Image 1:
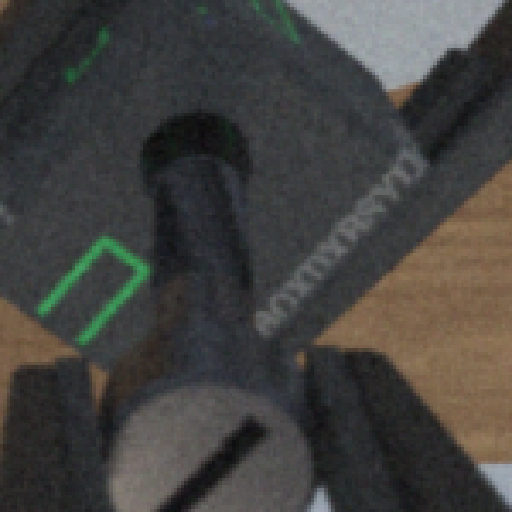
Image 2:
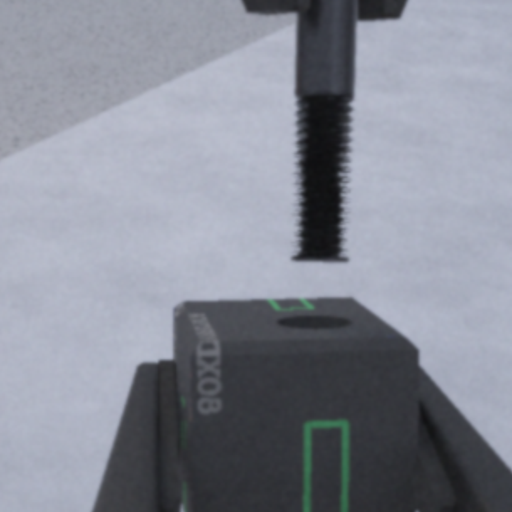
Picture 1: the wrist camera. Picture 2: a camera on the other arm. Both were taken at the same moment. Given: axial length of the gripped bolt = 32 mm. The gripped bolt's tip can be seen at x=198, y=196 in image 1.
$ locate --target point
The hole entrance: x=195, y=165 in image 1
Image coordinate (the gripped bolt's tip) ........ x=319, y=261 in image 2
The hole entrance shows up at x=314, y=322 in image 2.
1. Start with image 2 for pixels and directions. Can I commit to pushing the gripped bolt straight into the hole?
Not yet. Swing the gripped bolt's rear end 6° nearer to the camera, pivoting on its tip. Then guide it straight in.
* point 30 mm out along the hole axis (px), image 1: x=261, y=371
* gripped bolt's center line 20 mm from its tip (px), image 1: x=204, y=352
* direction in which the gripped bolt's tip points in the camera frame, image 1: [0.03, -0.45, 0.89]
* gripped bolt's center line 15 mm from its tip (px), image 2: x=324, y=105
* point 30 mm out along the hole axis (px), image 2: x=316, y=4
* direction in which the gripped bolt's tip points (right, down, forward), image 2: [-0.02, 1.00, 0.07]
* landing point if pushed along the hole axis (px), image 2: x=319, y=321
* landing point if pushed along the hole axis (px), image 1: x=188, y=162
